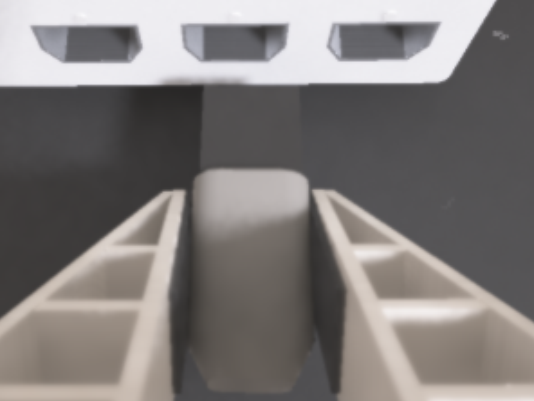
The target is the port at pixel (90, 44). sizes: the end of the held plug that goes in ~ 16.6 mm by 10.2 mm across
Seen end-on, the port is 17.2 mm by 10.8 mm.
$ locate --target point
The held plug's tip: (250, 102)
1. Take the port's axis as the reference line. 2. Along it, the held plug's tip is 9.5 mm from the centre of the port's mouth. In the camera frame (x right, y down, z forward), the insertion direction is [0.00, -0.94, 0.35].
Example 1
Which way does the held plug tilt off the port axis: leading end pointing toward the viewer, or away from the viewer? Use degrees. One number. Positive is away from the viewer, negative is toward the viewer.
8
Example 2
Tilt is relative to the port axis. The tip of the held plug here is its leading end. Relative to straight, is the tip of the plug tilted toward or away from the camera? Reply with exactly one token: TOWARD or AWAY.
AWAY
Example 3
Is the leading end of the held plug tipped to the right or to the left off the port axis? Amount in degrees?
Right, 2°
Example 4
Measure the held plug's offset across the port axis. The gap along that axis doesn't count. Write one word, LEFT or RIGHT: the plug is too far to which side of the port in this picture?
RIGHT
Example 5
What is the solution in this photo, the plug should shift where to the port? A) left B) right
A
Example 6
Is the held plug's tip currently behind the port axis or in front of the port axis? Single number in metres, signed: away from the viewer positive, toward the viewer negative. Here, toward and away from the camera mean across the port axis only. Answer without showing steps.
0.0016
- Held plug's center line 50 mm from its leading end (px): (249, 383)
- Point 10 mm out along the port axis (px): (86, 93)
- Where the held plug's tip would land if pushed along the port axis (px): (249, 57)
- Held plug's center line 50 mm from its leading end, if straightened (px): (256, 390)
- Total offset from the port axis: 0.0292 m
